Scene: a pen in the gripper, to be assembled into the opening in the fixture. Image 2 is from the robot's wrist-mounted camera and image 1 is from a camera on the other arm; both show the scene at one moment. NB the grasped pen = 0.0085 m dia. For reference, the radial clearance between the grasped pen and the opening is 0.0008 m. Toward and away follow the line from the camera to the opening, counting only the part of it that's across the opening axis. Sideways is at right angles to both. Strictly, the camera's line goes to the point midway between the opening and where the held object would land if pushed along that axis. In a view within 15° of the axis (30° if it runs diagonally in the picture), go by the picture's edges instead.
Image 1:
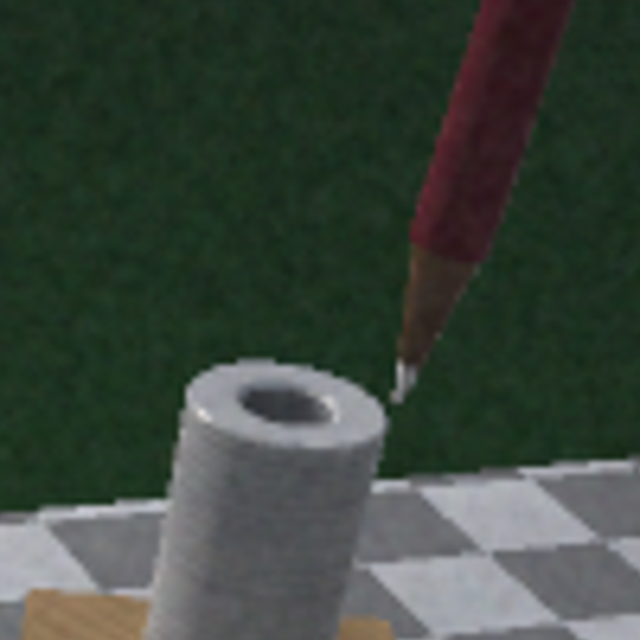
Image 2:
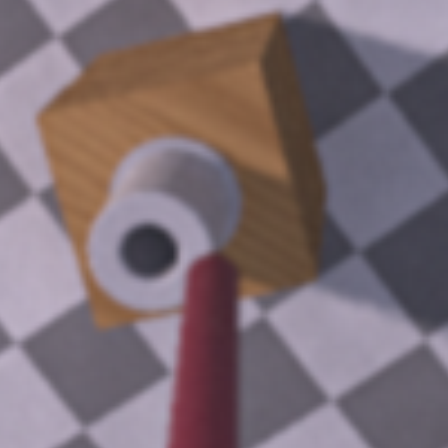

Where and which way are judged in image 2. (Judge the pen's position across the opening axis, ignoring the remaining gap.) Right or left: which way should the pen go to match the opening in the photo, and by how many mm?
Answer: Left, 9.9 mm
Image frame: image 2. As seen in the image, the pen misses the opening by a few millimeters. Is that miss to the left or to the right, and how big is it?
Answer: To the right, 9.9 mm
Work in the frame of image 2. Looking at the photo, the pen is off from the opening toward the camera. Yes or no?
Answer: Yes
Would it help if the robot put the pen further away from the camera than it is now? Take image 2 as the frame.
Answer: Yes
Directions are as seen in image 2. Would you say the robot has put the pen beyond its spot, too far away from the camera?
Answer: No
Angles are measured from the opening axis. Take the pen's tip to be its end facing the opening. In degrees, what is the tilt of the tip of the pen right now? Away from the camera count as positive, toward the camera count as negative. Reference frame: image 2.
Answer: +3°
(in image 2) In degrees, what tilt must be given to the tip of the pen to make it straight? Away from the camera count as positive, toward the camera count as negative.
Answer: -3°
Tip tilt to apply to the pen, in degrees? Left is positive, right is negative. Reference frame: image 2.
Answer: -4°
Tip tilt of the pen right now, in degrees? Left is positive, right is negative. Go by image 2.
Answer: +4°
